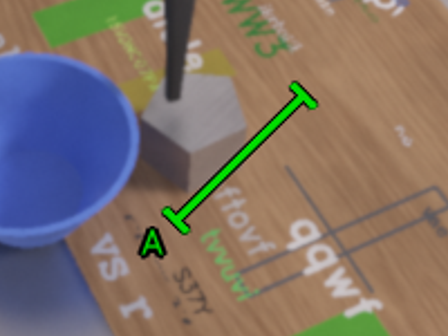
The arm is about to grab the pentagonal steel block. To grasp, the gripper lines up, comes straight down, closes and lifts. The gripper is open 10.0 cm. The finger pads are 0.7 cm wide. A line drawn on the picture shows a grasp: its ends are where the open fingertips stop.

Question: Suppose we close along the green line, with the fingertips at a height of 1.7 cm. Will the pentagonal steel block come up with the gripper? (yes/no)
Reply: no
